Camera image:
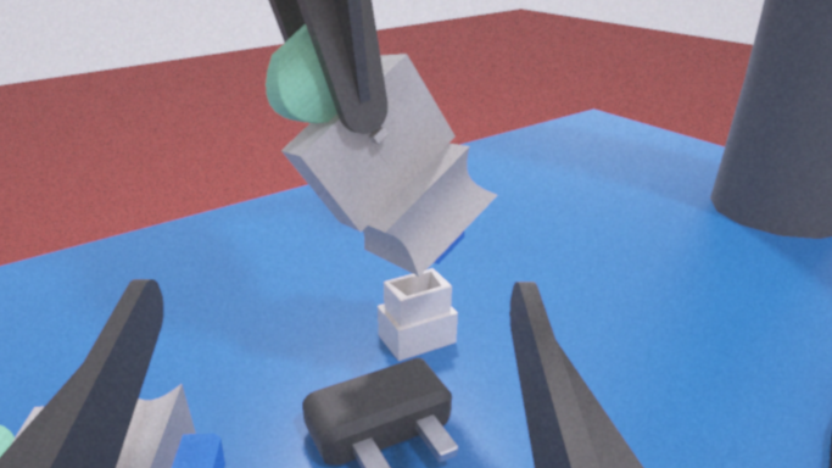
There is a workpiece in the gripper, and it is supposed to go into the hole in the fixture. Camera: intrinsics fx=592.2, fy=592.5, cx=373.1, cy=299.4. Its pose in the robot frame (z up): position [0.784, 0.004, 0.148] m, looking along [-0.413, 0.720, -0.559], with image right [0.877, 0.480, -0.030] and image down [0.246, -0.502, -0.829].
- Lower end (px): (443, 247)
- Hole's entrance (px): (417, 283)
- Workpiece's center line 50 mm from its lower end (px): (359, 127)
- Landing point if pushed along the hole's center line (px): (440, 310)
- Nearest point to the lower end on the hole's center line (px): (418, 222)
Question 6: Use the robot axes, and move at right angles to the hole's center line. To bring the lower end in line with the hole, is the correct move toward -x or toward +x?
-x
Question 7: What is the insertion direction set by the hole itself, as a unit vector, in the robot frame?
[0.00, 0.00, -1.00]
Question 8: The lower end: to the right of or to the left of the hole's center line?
Right
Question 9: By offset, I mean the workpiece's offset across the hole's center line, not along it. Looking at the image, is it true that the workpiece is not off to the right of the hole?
No
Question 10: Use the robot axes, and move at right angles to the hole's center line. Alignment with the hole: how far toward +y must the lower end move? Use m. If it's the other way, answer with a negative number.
0.013
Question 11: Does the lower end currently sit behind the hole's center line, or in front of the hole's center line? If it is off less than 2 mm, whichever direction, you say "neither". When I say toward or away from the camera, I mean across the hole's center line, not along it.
In front
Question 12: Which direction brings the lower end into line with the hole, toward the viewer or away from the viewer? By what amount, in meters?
Away, 0.018 m
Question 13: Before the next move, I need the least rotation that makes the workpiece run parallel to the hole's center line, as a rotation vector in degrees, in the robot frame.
[-21, 24, 0]
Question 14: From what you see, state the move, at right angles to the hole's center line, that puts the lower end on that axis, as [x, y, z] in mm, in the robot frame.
[-15.0, 12.8, 0.0]
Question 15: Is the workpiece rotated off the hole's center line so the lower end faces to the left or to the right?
Right
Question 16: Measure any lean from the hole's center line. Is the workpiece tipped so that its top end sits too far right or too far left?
left
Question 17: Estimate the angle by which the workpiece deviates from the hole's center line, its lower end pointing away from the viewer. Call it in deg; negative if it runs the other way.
10.4
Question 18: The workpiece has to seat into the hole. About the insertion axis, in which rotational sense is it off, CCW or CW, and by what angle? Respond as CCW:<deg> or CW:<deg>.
CCW:8.3
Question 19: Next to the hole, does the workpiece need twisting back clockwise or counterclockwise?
clockwise
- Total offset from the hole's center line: 0.020 m
